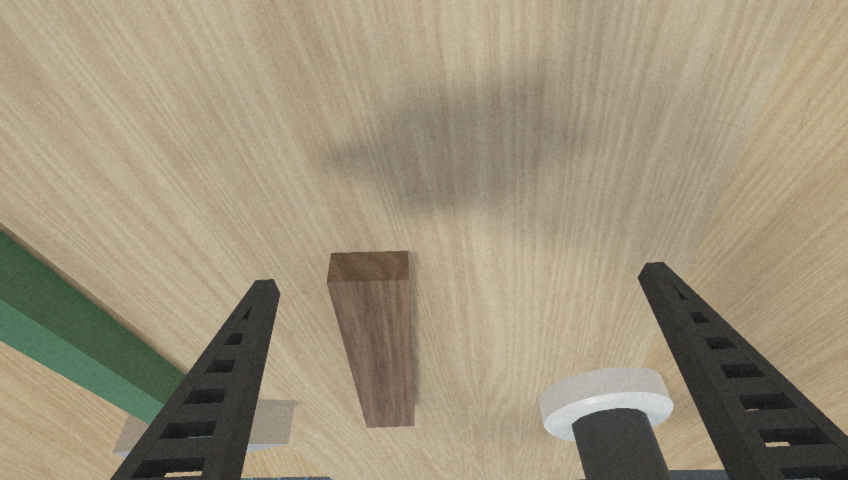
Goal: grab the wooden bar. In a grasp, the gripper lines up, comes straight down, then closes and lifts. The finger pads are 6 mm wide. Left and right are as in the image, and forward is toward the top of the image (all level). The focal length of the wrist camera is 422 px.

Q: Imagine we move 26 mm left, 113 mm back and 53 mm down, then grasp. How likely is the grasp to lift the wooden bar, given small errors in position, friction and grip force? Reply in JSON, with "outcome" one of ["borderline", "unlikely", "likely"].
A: {"outcome": "likely"}
